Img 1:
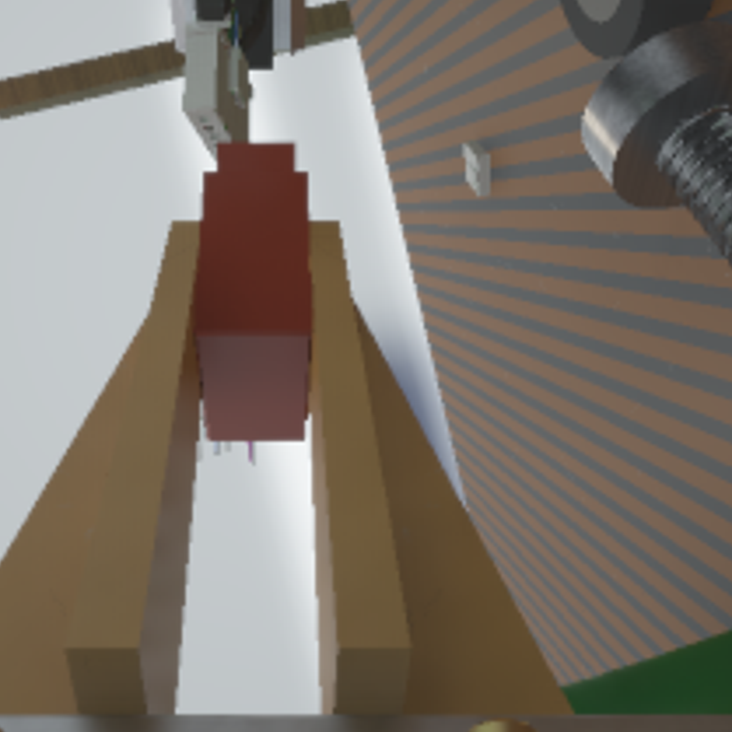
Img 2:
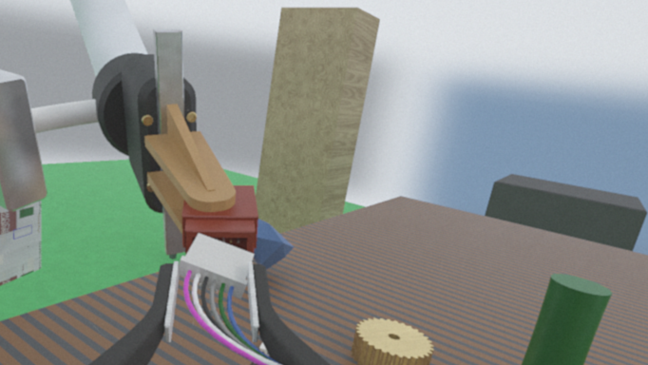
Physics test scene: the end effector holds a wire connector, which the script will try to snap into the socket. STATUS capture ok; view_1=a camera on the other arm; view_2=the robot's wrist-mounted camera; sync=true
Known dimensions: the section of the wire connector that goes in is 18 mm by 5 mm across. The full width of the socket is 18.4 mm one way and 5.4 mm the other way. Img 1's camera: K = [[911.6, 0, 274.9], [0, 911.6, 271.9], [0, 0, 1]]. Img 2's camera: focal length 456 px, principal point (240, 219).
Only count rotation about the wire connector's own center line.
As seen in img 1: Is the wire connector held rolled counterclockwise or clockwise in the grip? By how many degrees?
counterclockwise, 14°

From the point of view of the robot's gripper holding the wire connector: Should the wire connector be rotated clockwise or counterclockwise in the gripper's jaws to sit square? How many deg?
counterclockwise, 14°

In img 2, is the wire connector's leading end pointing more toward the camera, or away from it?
away
